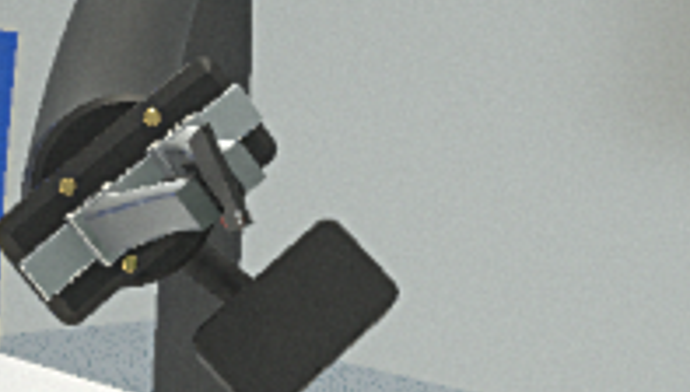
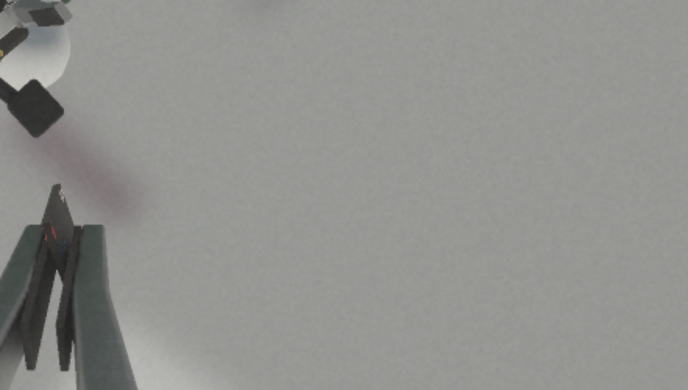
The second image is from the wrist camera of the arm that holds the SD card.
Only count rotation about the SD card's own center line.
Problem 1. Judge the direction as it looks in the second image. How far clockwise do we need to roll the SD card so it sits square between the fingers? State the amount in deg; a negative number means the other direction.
15.2
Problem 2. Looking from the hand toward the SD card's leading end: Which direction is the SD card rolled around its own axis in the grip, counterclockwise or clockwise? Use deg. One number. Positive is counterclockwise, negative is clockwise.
15.2
